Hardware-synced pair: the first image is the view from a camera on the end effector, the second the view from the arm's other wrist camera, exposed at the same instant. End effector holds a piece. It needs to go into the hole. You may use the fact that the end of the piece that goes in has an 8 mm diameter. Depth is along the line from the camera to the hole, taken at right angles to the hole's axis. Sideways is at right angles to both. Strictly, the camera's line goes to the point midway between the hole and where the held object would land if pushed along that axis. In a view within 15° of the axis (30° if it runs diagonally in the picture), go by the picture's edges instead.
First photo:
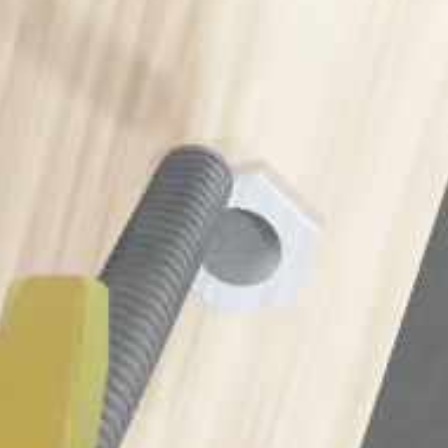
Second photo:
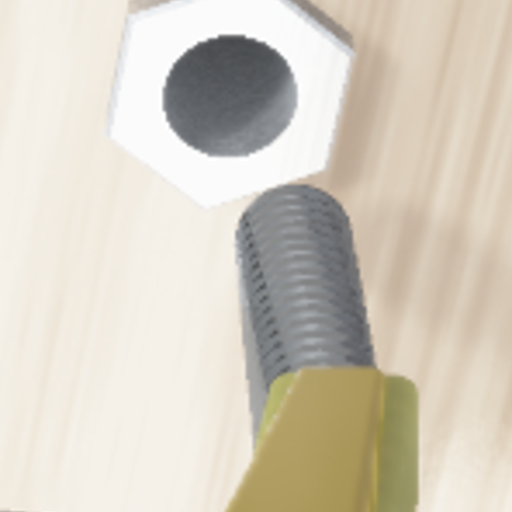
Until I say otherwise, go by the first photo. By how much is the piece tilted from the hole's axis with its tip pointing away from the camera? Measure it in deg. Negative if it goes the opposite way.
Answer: -1

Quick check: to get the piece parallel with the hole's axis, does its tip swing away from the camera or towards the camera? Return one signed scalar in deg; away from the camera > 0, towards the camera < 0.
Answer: 1

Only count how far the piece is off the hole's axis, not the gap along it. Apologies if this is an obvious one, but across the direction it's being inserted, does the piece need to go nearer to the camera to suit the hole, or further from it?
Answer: further

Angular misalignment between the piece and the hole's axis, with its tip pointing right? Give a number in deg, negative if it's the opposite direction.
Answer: 1
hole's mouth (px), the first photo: (238, 247)
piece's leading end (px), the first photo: (196, 177)
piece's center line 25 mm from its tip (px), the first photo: (128, 314)
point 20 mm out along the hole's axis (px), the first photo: (197, 356)
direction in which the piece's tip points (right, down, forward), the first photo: [0.19, -0.33, 0.92]
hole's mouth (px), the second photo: (230, 97)
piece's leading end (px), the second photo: (292, 234)
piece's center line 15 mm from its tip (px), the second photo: (307, 344)
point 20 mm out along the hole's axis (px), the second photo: (236, 237)
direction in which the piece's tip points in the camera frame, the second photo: [-0.19, -0.31, 0.93]
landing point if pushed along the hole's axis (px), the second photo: (290, 214)
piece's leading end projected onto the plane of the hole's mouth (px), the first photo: (202, 164)
